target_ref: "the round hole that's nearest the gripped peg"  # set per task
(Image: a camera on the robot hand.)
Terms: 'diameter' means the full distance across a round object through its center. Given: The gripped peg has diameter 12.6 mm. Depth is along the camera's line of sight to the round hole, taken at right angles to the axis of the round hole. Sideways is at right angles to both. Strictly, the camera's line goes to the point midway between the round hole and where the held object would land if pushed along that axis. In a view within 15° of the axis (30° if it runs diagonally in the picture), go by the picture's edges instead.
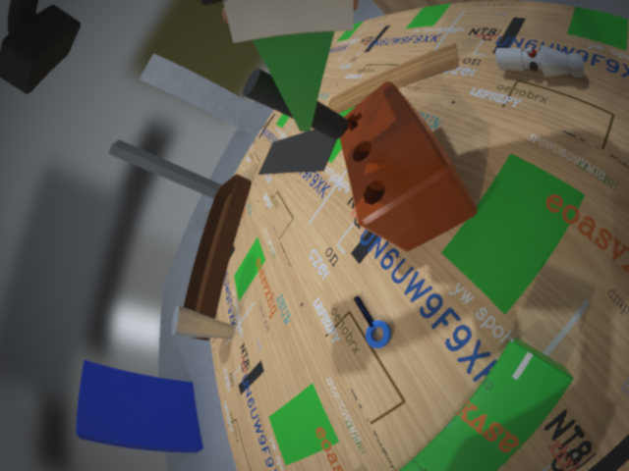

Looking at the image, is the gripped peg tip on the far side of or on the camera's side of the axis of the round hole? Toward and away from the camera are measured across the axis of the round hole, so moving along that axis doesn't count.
far side
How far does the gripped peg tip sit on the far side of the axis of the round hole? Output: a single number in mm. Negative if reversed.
6
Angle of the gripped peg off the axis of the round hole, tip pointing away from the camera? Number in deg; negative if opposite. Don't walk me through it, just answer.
11
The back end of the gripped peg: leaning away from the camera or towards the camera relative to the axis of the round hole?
towards
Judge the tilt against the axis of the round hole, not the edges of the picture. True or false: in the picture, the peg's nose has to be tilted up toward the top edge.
False
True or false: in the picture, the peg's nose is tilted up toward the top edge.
True
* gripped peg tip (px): x=338, y=128
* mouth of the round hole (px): x=361, y=151
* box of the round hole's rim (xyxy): [352, 140, 371, 161]
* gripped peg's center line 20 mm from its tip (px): x=307, y=110
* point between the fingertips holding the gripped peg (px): x=304, y=118
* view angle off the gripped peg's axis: 52°
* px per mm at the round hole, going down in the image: 1.9
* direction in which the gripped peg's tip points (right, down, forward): [0.73, 0.13, 0.67]
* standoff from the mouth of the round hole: 16 mm
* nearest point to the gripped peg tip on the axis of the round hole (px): x=340, y=134
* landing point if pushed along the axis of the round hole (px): x=359, y=144
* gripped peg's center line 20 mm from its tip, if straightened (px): x=307, y=105
